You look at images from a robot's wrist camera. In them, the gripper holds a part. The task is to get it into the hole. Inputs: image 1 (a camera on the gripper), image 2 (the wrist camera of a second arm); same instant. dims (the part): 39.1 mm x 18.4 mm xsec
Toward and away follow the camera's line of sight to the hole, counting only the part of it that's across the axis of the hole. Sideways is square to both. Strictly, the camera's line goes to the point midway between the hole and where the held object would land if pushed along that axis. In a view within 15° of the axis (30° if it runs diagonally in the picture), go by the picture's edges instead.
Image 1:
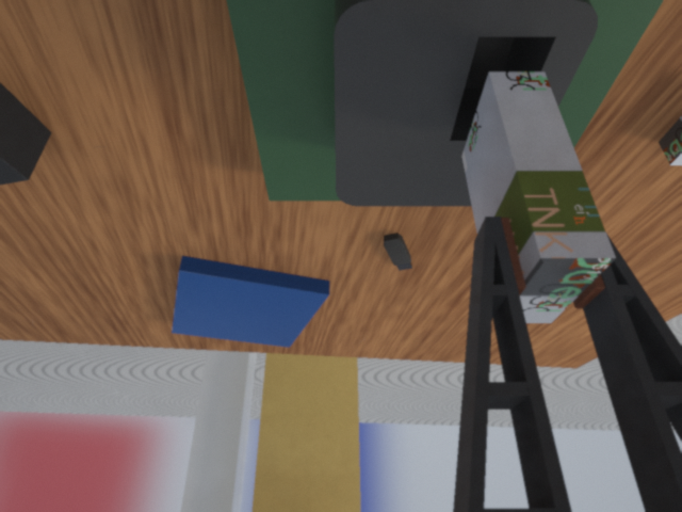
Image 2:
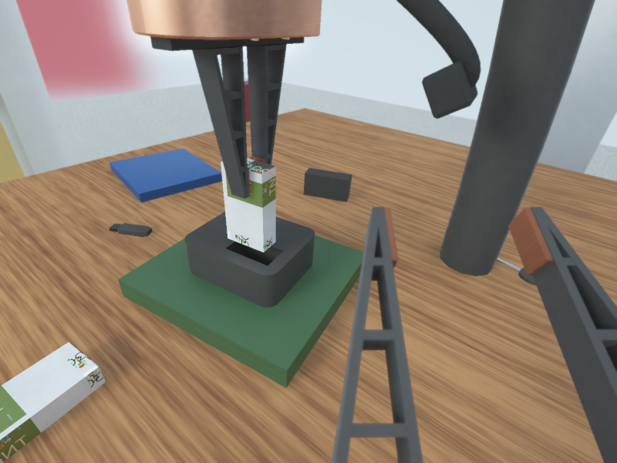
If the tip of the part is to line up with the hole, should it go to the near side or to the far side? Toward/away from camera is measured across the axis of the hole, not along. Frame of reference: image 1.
near side
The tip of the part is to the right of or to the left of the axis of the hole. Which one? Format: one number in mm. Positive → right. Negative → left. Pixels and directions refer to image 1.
-1.4
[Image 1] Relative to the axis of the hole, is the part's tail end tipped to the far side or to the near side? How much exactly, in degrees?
0°
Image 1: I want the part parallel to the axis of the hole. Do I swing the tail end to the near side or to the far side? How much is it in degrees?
0°
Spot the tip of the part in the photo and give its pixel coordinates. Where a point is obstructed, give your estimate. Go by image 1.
(498, 116)
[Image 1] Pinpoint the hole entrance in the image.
(496, 94)
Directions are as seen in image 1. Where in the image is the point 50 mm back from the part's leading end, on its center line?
(529, 228)
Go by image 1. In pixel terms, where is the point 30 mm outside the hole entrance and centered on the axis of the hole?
(513, 153)
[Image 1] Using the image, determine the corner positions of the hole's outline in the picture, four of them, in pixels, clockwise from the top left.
(478, 36), (556, 36), (511, 140), (449, 140)
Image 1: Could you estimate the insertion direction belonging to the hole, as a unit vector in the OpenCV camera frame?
[0.00, -0.85, 0.53]
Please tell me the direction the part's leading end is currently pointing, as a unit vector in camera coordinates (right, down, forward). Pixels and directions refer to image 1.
[0.00, -0.85, 0.53]
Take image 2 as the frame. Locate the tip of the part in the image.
(251, 240)
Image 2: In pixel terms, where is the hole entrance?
(254, 249)
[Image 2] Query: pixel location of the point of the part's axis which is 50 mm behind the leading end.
(249, 190)
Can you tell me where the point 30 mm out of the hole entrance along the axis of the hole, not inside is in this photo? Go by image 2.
(253, 221)
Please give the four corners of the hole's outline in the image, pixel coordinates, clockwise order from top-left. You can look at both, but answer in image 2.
(225, 248), (243, 235), (283, 250), (267, 265)
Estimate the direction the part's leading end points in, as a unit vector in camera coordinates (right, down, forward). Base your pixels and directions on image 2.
[-0.05, 0.84, 0.54]
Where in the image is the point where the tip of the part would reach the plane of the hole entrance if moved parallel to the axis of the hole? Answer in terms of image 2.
(252, 248)
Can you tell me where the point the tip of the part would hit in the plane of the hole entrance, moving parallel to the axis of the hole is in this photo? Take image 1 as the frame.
(494, 101)
